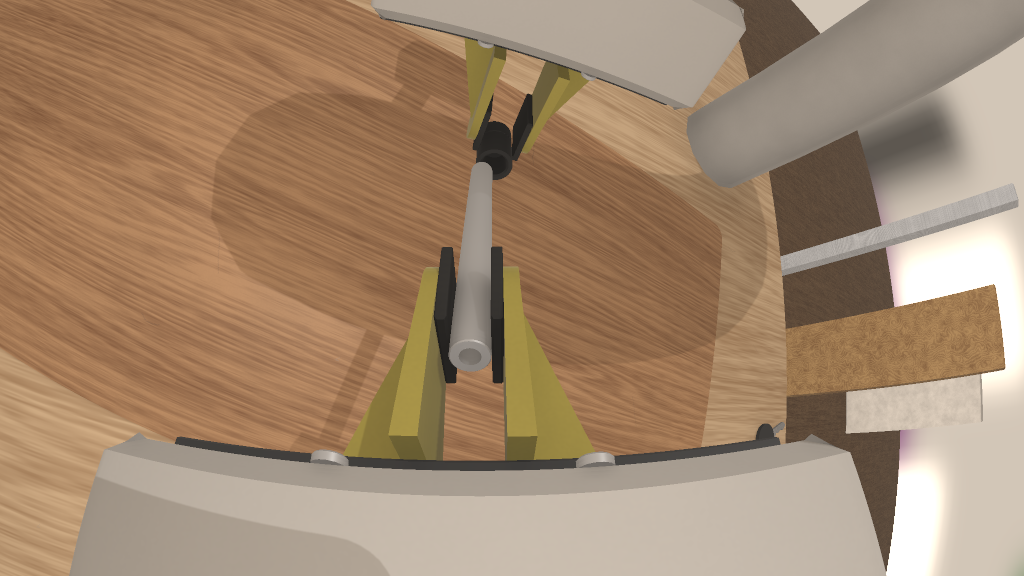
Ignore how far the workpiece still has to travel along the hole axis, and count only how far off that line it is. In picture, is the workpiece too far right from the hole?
No

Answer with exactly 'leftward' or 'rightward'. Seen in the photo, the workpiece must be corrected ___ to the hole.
rightward

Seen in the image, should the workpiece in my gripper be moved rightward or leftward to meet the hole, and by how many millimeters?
Rightward, 4.5 mm

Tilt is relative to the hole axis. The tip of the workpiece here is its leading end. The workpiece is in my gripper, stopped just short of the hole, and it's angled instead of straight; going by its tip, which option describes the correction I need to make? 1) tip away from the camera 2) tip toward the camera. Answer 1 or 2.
2

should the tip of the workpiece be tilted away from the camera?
no
